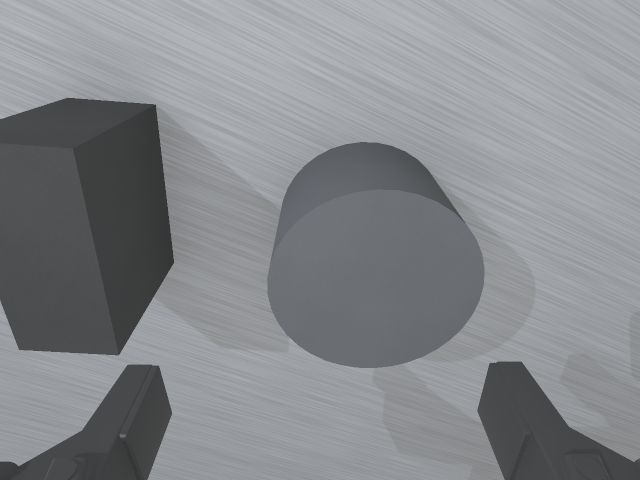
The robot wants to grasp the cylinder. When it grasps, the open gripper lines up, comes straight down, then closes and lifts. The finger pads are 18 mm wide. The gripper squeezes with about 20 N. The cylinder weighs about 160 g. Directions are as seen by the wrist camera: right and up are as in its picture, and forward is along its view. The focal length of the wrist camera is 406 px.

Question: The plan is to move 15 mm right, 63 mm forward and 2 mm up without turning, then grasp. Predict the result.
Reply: It slips out as the fingers close.

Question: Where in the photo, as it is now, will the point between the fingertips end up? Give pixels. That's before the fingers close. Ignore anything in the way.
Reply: [358, 327]

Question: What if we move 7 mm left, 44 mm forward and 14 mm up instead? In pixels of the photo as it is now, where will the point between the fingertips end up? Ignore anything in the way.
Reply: [302, 306]

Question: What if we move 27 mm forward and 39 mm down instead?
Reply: [323, 479]
